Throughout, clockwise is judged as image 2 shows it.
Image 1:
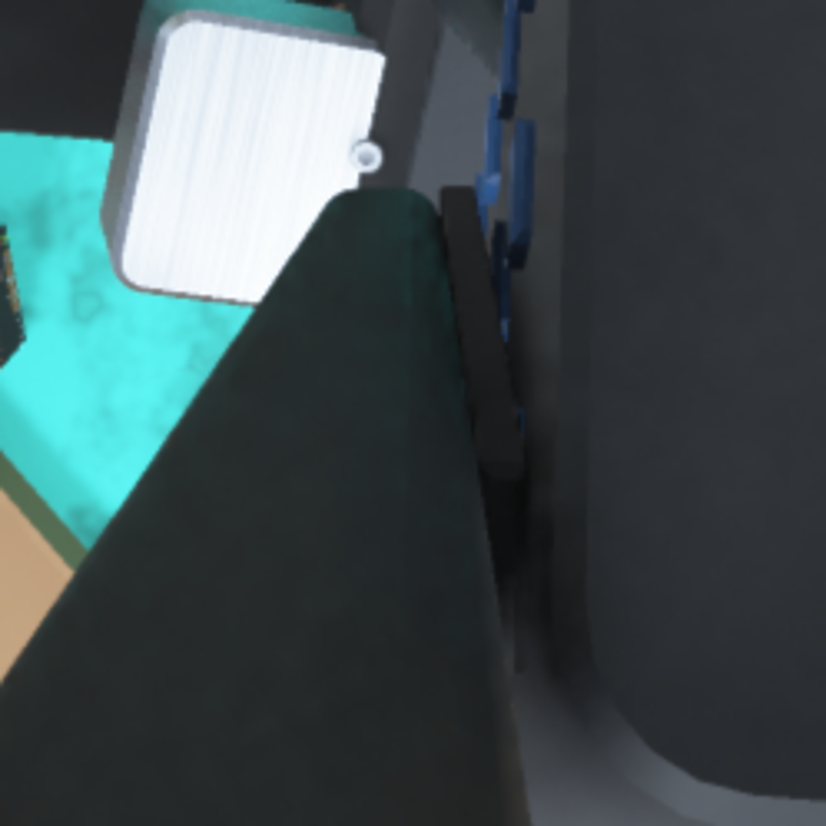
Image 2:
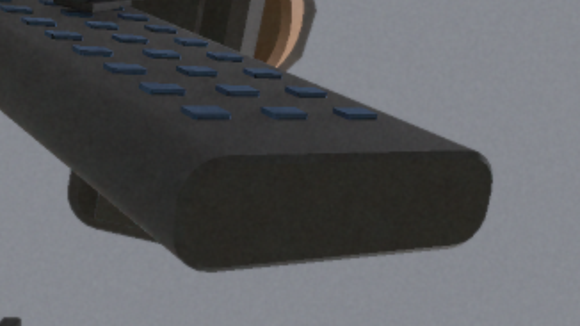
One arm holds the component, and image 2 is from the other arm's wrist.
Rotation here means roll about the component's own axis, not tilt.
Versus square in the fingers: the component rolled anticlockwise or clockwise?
anticlockwise
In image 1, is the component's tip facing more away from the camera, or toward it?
away
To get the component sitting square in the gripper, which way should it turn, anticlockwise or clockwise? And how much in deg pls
4.5° clockwise
